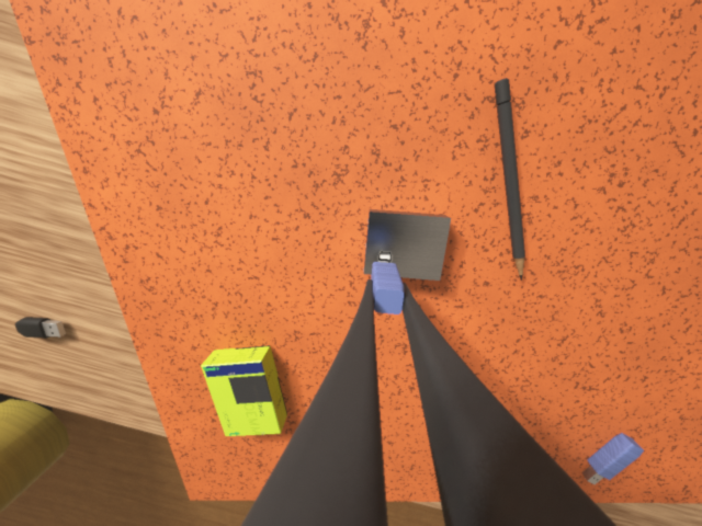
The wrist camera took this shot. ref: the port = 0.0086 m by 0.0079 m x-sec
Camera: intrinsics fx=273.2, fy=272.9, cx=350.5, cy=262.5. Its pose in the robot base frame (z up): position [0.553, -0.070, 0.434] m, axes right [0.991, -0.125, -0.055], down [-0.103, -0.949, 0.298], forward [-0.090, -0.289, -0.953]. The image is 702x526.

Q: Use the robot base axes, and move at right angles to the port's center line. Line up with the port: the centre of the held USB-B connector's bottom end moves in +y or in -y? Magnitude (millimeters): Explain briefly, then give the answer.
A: Move right ≈ 2.6 mm, along [1.00, 0.10, 0.00]
Move away from the camera ≈ -1.7 mm, along [0.10, -1.00, 0.00]
y: 2.6 × 0.1 + -1.7 × -1.0 = 2.0 mm
=> +y, 2.0 mm

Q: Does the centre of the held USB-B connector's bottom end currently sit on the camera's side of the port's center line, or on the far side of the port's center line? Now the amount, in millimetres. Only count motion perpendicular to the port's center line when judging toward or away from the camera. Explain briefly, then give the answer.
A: Tip at [382, 266], port at [385, 257]
Gap along the axis ≈ 12.2 mm
Pushed straight in, it lands at [381, 260]
Its miss has a component of 2.6 px away from the camera
Scale that way ≈ 1.48 px/mm
Offset = 2.6 / 1.48 = 1.8 mm
=> far side, 1.8 mm

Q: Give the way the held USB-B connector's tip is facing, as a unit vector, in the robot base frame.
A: [0.00, 0.00, -1.00]

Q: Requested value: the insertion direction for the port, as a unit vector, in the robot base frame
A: [0.00, 0.00, -1.00]

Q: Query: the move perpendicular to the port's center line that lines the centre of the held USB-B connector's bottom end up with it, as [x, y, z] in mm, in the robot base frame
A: [2.4, 2.0, 0.0]
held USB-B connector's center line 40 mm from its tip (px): [387, 293]
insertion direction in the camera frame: [0.06, -0.30, 0.95]
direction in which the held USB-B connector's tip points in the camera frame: [0.06, -0.30, 0.95]
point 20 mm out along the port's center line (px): [387, 267]
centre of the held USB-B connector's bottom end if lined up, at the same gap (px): [386, 263]
